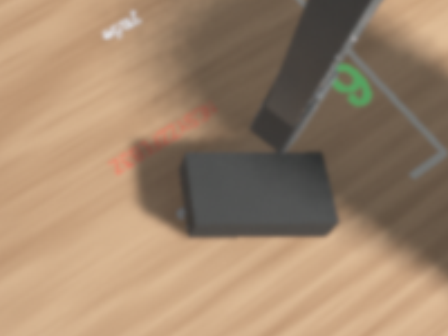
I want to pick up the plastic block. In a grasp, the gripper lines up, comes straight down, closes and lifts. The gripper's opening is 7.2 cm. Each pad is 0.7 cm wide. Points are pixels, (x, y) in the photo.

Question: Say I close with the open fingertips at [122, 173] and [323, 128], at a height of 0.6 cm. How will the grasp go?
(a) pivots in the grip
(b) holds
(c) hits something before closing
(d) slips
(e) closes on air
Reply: d
